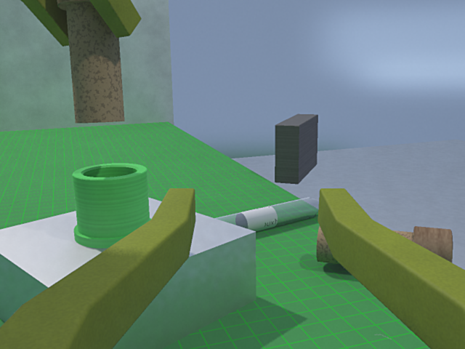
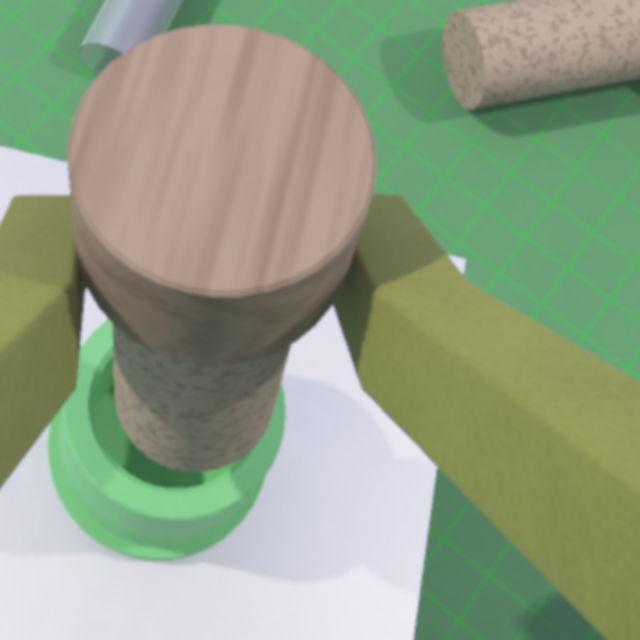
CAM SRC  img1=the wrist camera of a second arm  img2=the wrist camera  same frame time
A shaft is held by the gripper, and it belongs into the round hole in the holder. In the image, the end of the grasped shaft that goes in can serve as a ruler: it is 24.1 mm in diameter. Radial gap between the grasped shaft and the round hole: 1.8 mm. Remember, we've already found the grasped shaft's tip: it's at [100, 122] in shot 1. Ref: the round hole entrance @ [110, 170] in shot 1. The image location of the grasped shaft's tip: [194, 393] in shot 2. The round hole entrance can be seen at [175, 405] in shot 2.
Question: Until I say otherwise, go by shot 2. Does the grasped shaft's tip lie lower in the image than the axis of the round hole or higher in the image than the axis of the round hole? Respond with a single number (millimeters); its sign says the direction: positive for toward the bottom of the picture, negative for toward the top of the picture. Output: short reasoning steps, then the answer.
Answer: Tip at [194, 393], round hole at [175, 405]
Gap along the axis ≈ 26.0 mm
Pushed straight in, it lands at [177, 431]
Its miss has a component of 26.1 px toward the bottom of the picture
Scale that way ≈ 5.87 px/mm
Offset = 26.1 / 5.87 = 4.4 mm
So: 4.4
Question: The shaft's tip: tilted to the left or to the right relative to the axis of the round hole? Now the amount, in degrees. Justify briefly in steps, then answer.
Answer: Tip at [194, 393]
50 mm back along its center line: [210, 257]
If it were straight, that would be at [243, 288]
The difference has a component of 32.0 px to the left
At about 8.37 px/mm, that's 32.0 / 8.37 = 3.8 mm
Its back end leans asin(3.8 / 50) = 4° that way, so its tip points to the right
So: 4 degrees right
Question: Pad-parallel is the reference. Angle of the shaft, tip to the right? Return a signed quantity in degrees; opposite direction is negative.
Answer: 0
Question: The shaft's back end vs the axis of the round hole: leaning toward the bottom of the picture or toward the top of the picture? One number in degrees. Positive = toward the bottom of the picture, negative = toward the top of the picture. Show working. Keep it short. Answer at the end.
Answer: Tip at [194, 393]
50 mm back along its center line: [210, 257]
If it were straight, that would be at [243, 288]
The difference has a component of 31.3 px toward the top of the picture
At about 8.0 px/mm, that's 31.3 / 8.0 = 3.9 mm
Its back end leans asin(3.9 / 50) = 4° that way, so its tip points toward the bottom of the picture
So: -4
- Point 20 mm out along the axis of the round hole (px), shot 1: [107, 132]
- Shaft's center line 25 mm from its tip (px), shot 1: [96, 71]
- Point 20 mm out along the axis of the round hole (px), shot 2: [188, 374]
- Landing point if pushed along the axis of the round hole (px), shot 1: [104, 172]
